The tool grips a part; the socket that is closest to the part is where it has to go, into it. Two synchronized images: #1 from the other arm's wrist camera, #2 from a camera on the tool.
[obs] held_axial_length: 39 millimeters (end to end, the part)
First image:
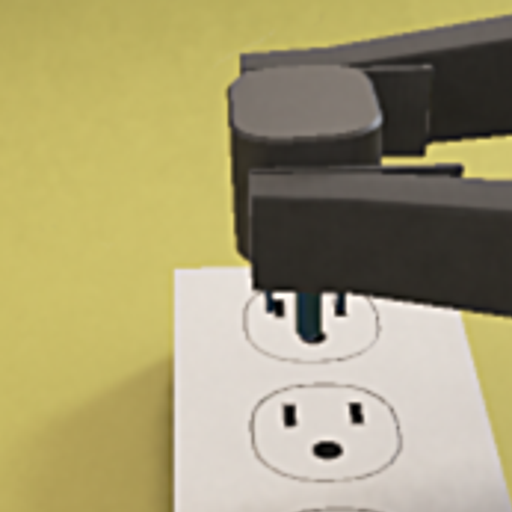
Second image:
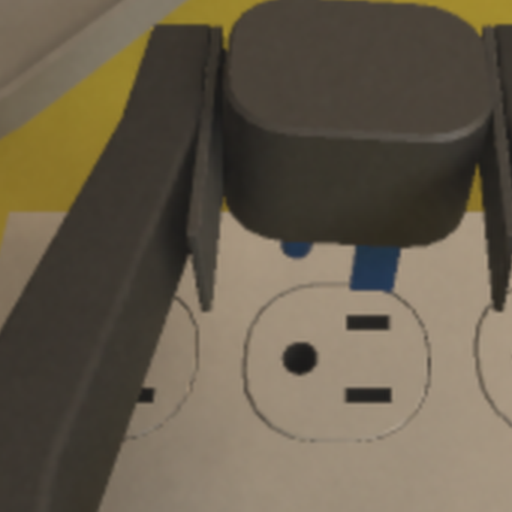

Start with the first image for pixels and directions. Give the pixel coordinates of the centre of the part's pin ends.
x=306, y=317

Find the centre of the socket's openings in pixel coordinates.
x=325, y=430

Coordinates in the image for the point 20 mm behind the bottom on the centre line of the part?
x=304, y=211

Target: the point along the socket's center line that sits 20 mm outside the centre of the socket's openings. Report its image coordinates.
x=328, y=341

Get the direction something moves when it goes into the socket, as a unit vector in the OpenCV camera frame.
[0.02, 0.76, 0.65]

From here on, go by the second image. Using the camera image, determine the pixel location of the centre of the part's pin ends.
x=335, y=249

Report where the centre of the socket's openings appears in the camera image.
x=336, y=358

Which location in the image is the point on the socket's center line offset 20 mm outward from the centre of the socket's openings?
x=335, y=292

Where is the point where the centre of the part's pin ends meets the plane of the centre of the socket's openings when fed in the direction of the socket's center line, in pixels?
x=337, y=335

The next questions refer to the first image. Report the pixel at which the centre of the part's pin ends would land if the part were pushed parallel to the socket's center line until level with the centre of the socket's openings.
x=303, y=430

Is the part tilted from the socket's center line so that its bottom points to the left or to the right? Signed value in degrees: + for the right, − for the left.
2

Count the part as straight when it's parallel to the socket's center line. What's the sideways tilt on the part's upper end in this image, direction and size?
Left, 2°

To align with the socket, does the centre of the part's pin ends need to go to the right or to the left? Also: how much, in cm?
0.40 cm right

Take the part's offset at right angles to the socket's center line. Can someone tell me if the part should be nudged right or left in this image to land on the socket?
It should be nudged right.

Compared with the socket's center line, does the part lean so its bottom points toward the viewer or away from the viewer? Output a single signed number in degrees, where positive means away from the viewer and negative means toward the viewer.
-5

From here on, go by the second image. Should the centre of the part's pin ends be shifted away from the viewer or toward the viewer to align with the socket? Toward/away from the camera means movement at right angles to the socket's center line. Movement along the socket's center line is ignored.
Toward

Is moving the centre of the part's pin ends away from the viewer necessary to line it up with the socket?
No

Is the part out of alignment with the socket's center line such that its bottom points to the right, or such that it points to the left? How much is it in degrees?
5° left

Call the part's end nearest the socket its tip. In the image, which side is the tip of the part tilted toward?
Left
